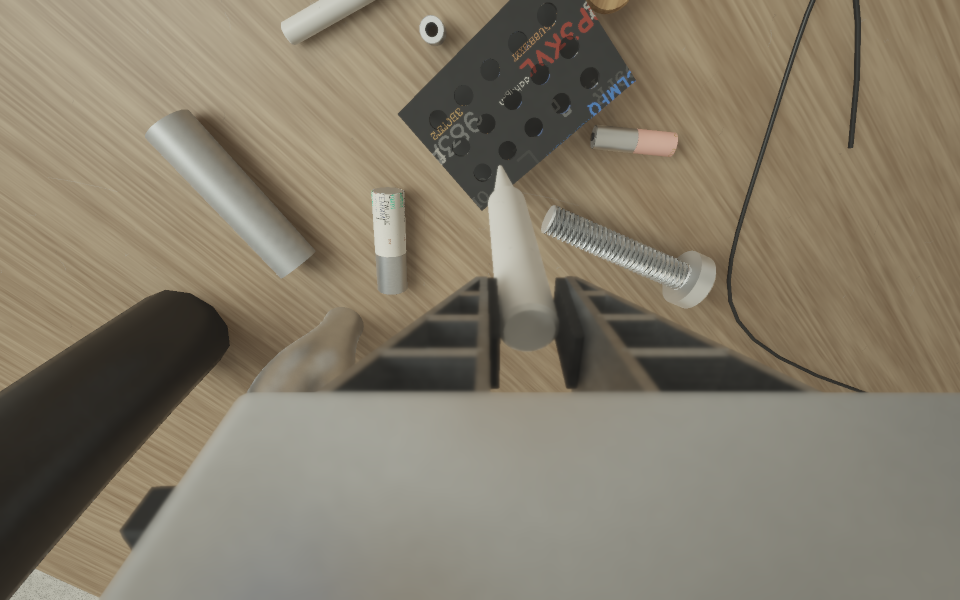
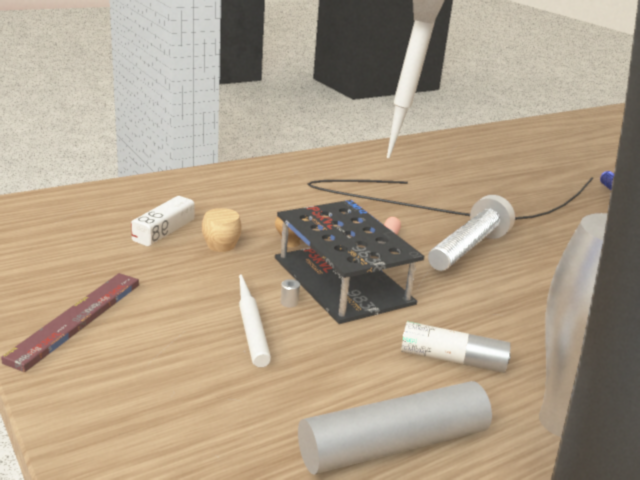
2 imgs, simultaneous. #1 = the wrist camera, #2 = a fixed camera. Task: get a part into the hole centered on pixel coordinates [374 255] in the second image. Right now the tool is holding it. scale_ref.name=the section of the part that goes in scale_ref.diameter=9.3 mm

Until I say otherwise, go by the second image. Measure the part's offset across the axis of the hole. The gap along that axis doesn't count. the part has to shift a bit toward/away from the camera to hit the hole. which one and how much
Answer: toward, 19.2 mm

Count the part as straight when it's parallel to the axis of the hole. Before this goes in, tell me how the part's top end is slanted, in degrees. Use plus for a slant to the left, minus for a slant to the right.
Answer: -7.3°
